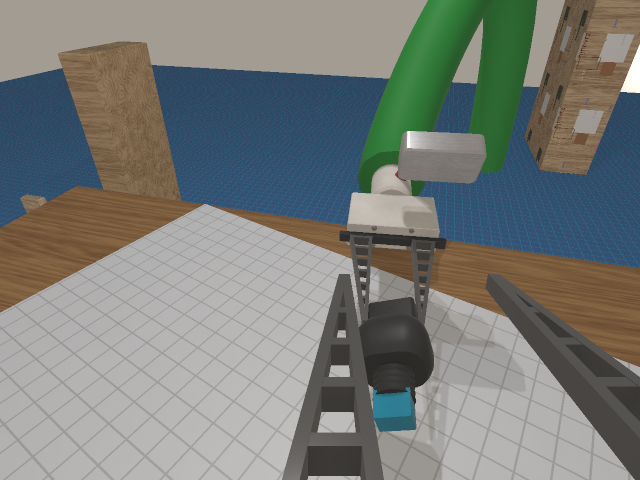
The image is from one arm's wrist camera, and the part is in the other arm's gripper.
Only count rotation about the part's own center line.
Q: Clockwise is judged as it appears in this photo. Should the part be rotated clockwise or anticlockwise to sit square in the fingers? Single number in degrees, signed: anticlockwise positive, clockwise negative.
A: -19.2

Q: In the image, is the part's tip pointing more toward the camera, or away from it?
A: toward
